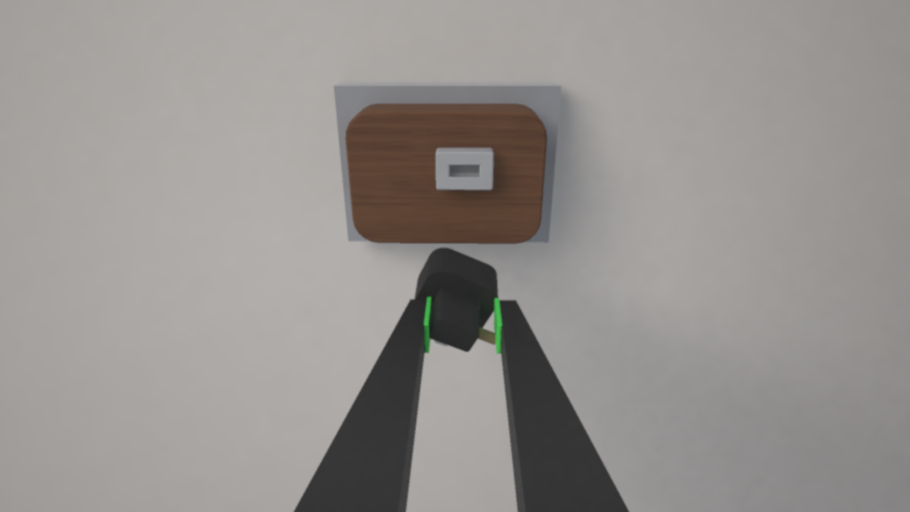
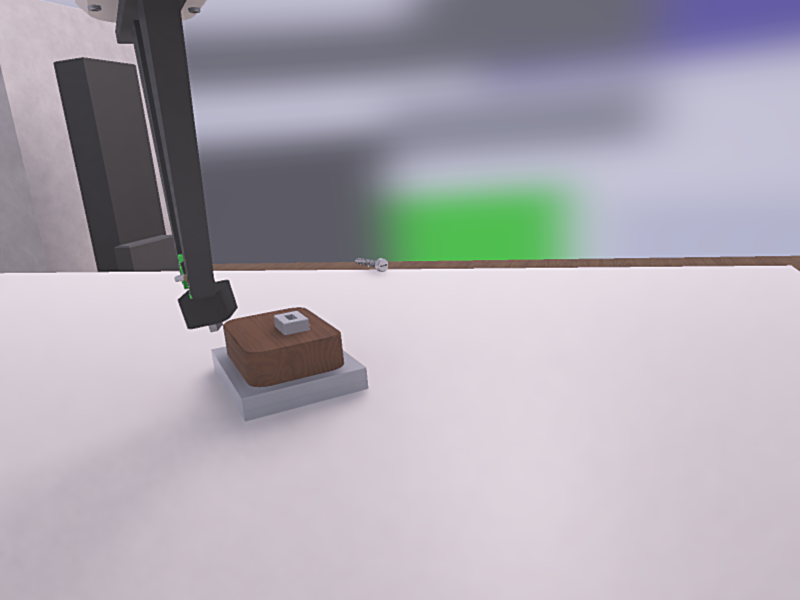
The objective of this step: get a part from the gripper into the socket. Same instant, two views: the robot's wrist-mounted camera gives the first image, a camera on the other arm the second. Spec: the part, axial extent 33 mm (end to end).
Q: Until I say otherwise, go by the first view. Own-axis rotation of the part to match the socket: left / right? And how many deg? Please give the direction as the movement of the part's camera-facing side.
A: 25° left
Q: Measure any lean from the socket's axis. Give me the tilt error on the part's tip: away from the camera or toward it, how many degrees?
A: Toward the camera, 9°
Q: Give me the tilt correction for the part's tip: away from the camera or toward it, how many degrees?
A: Away from the camera, 9°
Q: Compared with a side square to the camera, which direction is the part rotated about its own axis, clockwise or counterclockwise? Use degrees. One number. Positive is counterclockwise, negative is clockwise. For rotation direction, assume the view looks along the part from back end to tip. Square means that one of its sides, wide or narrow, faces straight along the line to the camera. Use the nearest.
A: -23
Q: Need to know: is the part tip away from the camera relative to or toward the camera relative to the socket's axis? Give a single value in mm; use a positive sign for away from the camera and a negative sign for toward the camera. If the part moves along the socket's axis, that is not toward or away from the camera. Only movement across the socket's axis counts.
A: 33.6
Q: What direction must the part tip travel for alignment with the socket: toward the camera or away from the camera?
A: toward
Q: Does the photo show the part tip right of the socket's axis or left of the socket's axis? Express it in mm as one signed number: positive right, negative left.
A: -1.7
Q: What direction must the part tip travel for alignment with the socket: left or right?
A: right
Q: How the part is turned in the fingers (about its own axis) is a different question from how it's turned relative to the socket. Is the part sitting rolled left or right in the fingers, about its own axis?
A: right
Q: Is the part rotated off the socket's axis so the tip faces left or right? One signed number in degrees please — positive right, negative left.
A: 1
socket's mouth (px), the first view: (464,171)
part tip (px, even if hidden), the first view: (457,269)
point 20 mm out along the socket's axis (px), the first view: (464,191)
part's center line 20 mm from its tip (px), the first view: (455,306)
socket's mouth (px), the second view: (290,317)
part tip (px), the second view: (217,328)
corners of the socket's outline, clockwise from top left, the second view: (284,315), (291,314), (297,318), (289,320)
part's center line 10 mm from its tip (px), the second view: (210,307)
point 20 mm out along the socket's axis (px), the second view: (285,275)
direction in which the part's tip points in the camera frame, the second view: [0.22, 0.93, 0.30]
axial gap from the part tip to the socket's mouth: 0.9 mm
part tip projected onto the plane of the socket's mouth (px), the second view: (217,330)
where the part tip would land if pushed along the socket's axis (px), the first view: (457,268)
